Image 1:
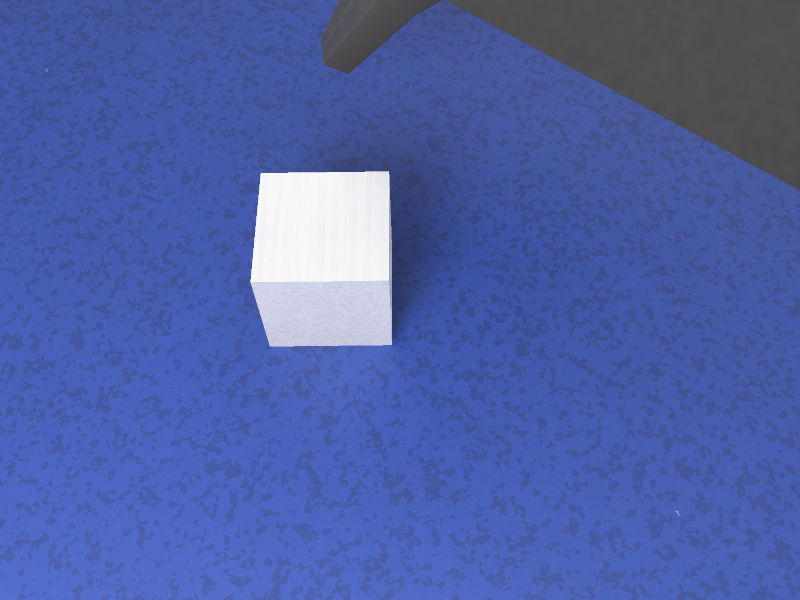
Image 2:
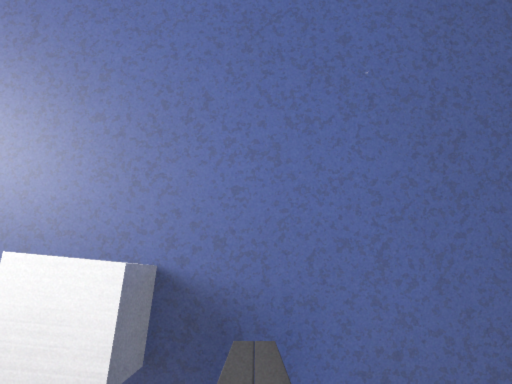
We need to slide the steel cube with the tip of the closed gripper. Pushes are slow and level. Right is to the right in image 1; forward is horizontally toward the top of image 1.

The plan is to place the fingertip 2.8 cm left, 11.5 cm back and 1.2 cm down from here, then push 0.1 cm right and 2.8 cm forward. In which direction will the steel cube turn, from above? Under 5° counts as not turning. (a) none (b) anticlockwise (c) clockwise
c
